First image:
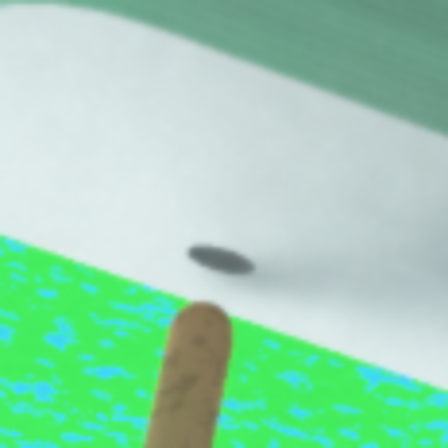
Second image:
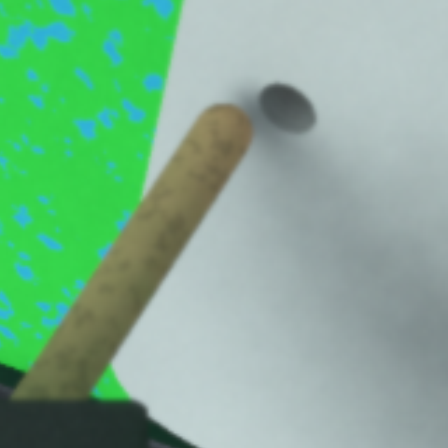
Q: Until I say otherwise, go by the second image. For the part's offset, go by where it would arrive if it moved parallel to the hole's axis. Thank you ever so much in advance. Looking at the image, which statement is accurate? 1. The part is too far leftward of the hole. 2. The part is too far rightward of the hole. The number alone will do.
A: 1
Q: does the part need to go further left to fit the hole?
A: no
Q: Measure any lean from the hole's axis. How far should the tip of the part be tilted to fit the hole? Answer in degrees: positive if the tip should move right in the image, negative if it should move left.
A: +3°
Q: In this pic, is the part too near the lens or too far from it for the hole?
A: Too far
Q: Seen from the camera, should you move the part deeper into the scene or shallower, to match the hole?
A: Shallower
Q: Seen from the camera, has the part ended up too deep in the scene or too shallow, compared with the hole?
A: Too deep
